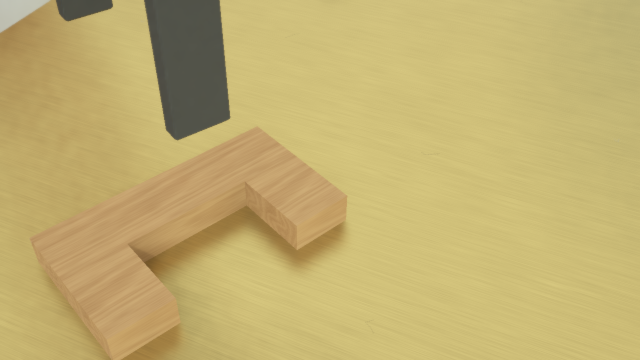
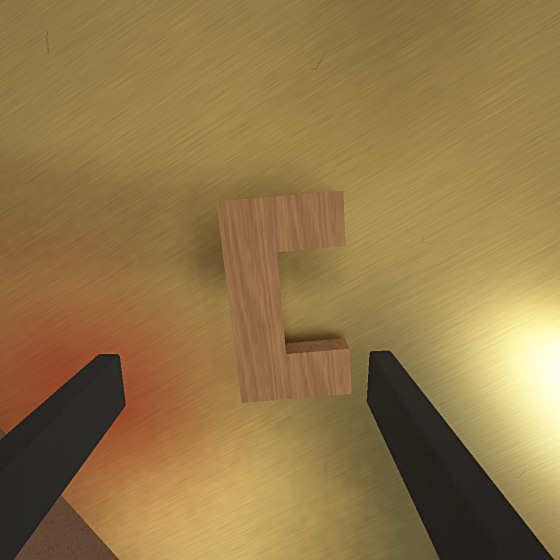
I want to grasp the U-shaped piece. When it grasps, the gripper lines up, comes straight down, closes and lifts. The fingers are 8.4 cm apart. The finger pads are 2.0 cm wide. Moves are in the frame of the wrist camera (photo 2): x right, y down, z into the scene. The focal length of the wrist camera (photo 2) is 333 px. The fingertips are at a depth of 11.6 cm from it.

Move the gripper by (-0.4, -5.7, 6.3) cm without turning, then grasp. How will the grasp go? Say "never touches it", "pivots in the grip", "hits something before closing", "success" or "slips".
hits something before closing

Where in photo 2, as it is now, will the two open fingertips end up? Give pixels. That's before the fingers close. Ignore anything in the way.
(172, 238) and (329, 237)
